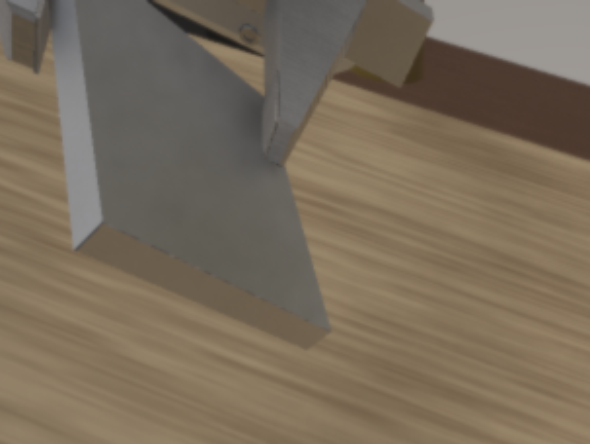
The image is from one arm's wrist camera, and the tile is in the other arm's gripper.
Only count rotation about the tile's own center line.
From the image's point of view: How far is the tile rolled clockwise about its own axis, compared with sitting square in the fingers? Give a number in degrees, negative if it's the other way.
+23
